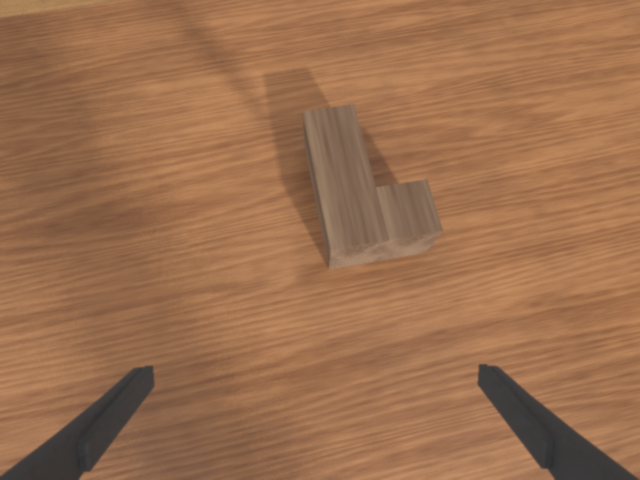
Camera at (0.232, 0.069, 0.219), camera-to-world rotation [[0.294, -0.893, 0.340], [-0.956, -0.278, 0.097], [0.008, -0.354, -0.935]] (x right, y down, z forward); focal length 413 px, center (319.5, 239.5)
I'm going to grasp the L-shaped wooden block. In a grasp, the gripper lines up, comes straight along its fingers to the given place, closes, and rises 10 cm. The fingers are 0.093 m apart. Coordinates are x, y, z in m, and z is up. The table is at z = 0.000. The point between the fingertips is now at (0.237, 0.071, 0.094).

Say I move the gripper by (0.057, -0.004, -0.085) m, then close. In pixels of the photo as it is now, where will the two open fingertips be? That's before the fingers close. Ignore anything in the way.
(267, 277) and (443, 276)

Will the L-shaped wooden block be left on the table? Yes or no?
Yes
